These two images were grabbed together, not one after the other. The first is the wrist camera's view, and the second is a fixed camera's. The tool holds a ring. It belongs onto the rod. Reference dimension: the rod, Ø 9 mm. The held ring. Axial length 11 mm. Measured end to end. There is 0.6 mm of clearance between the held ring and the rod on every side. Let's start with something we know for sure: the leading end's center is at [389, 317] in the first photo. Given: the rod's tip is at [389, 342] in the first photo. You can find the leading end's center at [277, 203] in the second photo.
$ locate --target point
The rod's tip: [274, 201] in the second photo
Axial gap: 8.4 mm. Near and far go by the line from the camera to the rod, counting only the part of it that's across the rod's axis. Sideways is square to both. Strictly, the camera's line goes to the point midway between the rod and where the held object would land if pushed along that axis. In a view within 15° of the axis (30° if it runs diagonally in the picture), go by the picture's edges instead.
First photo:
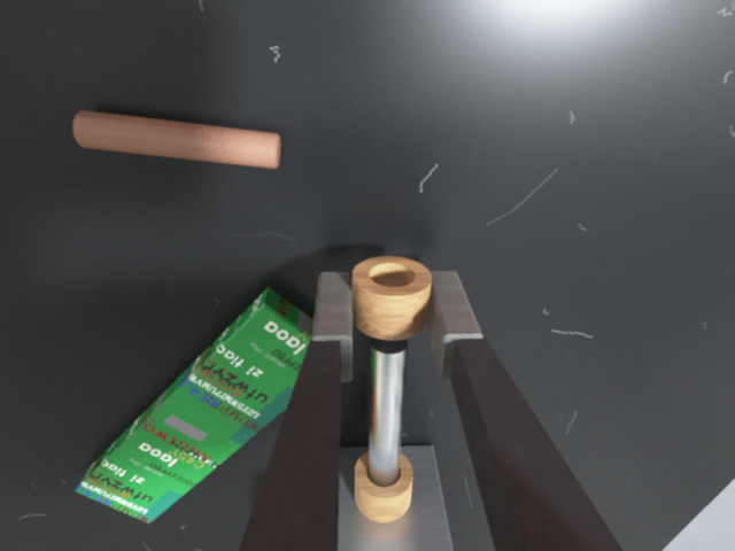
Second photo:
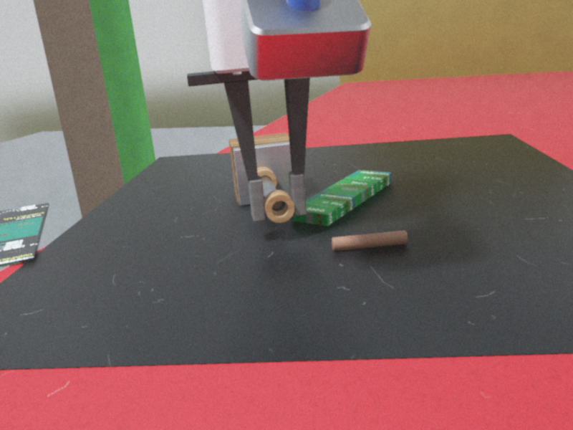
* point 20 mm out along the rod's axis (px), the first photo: [392, 270]
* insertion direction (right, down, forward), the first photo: [-0.01, 0.87, 0.50]
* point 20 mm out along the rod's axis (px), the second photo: [280, 211]
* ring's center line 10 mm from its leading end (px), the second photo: [279, 208]
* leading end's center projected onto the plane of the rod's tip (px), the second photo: [275, 199]
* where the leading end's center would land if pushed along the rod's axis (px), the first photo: [387, 346]
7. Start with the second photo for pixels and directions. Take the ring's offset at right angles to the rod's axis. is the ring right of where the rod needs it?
yes
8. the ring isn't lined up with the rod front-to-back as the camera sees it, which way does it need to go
back, away from the camera
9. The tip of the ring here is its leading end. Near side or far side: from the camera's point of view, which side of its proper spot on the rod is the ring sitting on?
Near side
